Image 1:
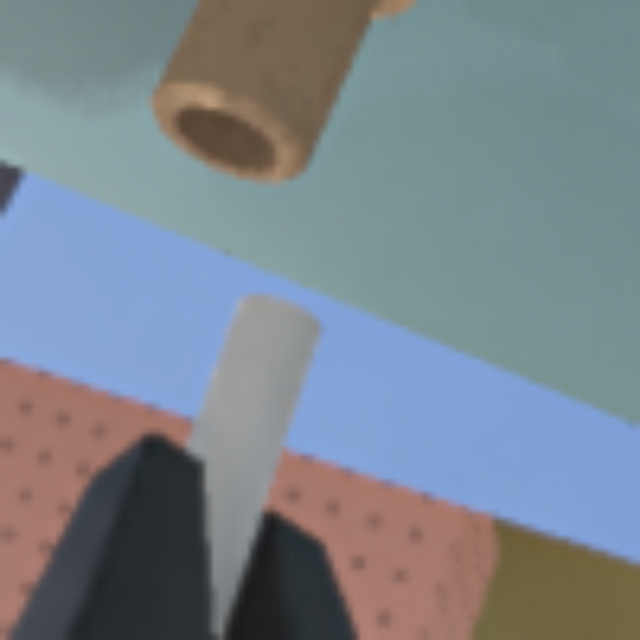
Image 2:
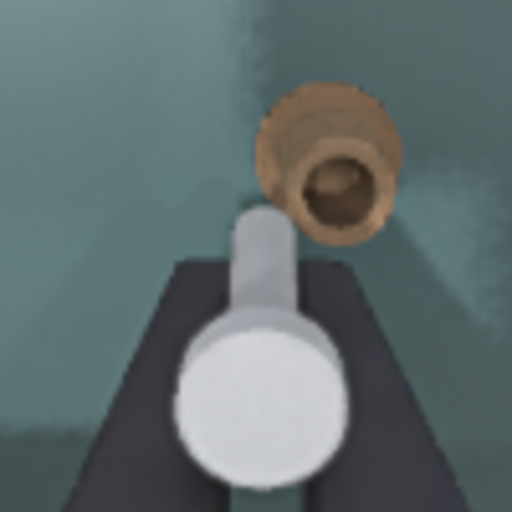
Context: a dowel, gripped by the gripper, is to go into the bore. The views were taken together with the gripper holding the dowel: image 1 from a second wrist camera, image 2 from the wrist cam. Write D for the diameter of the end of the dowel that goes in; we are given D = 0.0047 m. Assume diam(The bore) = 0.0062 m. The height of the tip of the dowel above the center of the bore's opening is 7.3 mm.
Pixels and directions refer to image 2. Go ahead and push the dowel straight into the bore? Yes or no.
No. Swing the dowel's rear end 2° right and 4° toward the top of the picture, pivoting on its tip. Move the dowel 7 mm right and 2 mm toward the top of the picture. Then push it straight in.
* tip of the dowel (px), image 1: (279, 316)
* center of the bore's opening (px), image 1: (226, 139)
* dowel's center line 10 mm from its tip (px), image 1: (219, 491)
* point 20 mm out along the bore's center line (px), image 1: (70, 475)
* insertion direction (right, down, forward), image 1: [0.36, -0.79, 0.49]
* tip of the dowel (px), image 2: (263, 235)
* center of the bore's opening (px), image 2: (340, 192)
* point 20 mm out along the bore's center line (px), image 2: (363, 262)
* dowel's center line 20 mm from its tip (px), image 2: (262, 337)
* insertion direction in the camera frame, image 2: [-0.03, -0.16, 0.99]
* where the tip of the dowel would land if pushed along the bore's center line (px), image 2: (260, 211)
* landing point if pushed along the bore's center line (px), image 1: (329, 200)

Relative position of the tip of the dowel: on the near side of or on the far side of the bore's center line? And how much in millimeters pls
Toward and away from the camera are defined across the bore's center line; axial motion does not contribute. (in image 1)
2 mm to the far side

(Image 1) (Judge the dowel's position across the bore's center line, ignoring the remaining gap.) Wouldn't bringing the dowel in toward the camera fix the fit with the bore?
Yes
